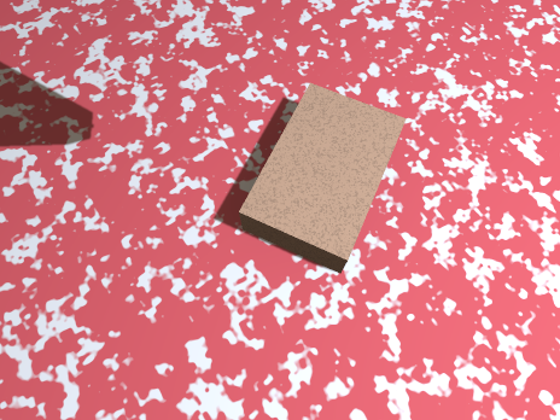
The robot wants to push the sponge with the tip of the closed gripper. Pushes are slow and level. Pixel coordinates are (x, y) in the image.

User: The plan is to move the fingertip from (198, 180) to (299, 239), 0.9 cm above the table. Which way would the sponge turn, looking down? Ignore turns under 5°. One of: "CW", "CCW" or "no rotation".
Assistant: CCW
